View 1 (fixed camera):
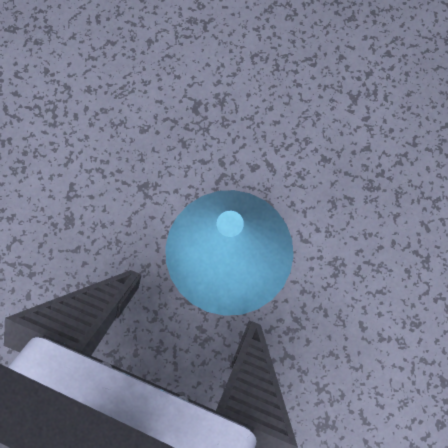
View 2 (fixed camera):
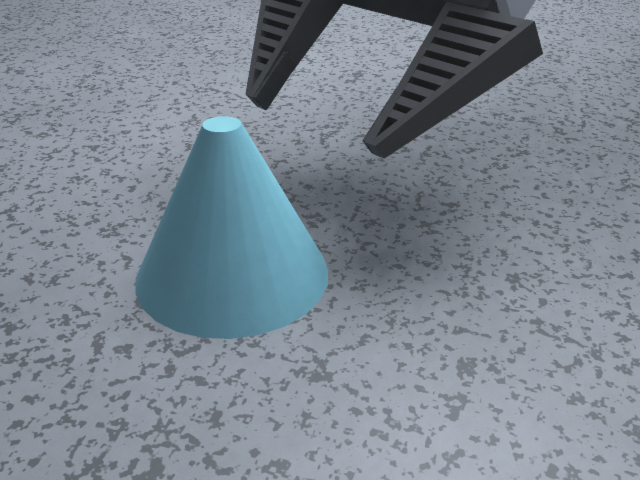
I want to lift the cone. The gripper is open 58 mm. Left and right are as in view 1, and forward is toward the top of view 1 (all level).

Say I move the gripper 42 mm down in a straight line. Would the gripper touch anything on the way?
No
